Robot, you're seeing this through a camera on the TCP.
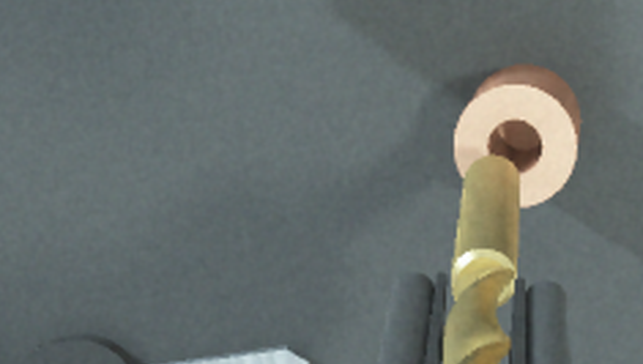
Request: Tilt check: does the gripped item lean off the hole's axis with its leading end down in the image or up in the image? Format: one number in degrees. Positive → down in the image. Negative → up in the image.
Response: -8
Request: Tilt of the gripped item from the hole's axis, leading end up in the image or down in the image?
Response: up
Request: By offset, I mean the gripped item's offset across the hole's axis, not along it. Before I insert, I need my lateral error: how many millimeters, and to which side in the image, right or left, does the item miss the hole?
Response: 2.1 mm, left
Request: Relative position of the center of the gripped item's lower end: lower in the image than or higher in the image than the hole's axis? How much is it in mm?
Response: lower, 2.3 mm
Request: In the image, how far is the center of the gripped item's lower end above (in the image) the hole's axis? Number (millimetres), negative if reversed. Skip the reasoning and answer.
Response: -2.3
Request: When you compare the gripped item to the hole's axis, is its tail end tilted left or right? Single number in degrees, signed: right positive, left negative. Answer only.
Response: 3
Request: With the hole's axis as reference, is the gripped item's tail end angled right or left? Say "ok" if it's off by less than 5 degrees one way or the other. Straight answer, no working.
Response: ok
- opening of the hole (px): [515, 146]
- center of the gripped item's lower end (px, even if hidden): [492, 180]
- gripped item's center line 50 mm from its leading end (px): [478, 341]
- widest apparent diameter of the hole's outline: 55 px
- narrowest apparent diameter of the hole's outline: 54 px
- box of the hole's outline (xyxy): [487, 119, 542, 174]
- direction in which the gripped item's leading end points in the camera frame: [0.04, -0.45, 0.89]
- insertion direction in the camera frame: [0.10, -0.33, 0.94]
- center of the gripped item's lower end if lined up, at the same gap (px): [508, 163]
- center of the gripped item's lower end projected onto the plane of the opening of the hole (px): [499, 163]
